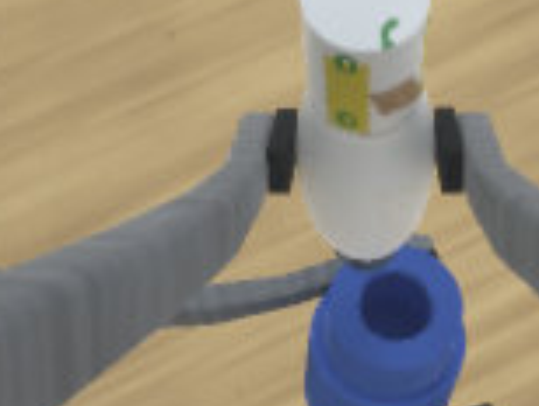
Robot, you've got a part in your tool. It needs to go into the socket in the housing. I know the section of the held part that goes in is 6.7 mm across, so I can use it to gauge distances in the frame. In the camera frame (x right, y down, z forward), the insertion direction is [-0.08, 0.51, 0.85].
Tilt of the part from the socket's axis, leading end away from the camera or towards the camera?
away

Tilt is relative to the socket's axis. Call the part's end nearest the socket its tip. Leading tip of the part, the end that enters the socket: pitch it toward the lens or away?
Toward the lens

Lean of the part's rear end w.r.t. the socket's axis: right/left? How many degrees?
left, 3°

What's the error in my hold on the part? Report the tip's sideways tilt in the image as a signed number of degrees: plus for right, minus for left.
3°

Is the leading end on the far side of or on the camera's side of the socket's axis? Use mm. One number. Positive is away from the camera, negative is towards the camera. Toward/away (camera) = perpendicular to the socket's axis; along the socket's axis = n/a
2.6

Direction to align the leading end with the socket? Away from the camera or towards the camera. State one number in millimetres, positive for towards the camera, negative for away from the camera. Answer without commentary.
2.6

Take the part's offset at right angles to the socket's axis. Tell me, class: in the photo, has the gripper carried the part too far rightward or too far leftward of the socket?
It has carried it too far leftward.

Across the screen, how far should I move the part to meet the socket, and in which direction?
4.3 mm to the right
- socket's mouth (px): (395, 305)
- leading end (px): (365, 240)
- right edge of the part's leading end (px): (398, 246)
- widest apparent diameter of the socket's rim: 73 px
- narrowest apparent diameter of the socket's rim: 67 px
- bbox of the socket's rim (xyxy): [359, 272, 431, 339]
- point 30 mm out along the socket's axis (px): (428, 165)
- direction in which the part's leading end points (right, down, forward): [0.00, 0.42, 0.91]
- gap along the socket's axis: 8.1 mm
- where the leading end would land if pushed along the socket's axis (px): (360, 274)
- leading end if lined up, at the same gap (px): (403, 272)
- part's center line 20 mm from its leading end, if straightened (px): (383, 141)
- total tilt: 7°
